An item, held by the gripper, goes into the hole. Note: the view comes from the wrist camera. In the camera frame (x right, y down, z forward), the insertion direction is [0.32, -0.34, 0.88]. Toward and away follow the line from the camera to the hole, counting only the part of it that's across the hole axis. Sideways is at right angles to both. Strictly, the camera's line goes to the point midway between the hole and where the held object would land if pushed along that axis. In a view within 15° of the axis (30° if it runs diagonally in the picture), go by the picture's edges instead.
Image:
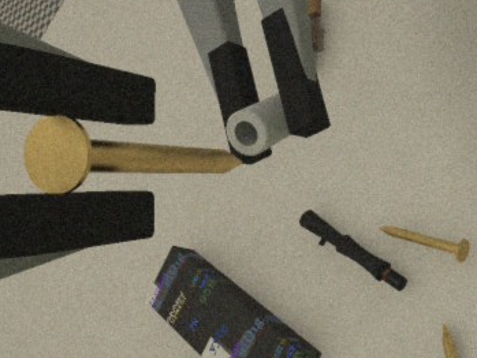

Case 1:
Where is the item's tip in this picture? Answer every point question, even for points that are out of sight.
(241, 162)
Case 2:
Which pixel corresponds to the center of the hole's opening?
(246, 133)
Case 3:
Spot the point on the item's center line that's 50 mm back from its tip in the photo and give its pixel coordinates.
(90, 156)
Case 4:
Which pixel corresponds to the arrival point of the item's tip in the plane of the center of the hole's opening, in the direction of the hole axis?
(241, 161)
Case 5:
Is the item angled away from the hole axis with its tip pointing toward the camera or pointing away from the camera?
Away
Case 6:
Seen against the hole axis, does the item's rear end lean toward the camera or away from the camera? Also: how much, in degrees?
Toward, 11°
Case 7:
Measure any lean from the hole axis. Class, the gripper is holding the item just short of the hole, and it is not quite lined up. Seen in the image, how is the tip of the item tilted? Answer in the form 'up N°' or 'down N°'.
down 17°
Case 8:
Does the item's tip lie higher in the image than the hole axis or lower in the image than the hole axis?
Lower
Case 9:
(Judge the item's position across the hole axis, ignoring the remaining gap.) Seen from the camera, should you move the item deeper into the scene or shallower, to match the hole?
Shallower
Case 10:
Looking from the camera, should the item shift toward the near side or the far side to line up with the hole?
Near side
